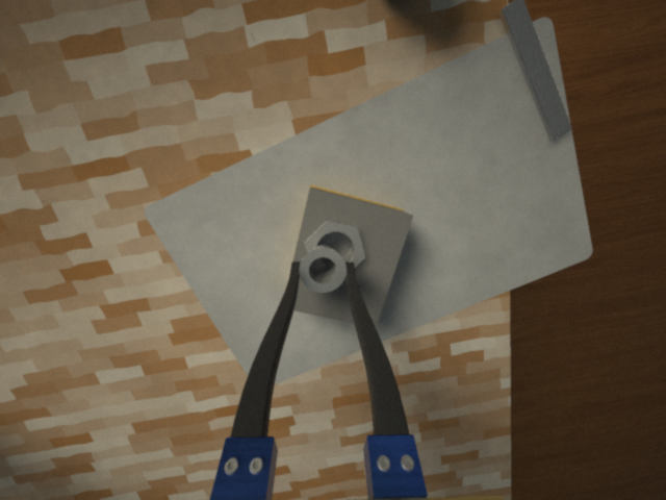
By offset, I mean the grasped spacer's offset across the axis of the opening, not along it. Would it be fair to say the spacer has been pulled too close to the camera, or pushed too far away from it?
pushed

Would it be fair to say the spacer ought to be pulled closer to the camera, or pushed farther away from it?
pulled

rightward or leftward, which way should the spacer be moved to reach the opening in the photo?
rightward

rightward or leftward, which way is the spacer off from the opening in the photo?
leftward

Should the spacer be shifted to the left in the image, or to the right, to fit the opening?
It should be shifted to the right.
